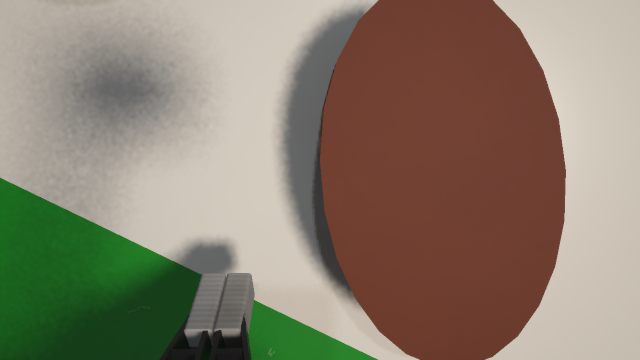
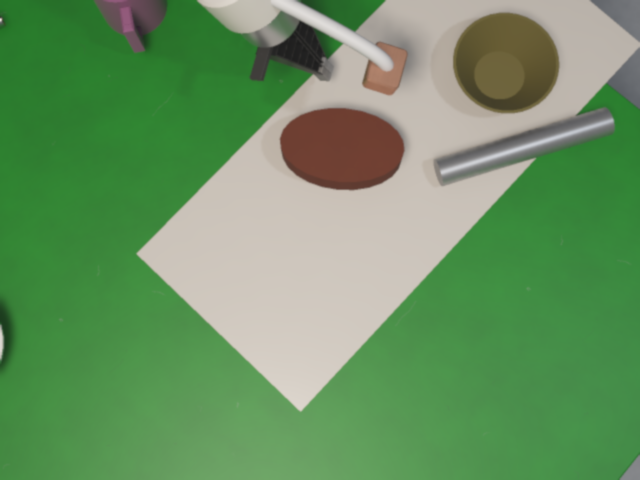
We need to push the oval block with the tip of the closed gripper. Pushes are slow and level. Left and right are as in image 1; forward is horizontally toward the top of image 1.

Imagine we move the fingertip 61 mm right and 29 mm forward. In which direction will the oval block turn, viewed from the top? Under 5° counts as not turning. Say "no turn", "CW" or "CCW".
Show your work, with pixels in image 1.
The push goes from (229, 284) to (392, 209).
In image 1, it goes mostly right.
The center of mass is at (427, 180). Projected to the push's height, it's at (436, 185).
The push's line passes through the center of mass.
Pushing right, through the center of mass, slides it with almost no turn.
Answer: no turn
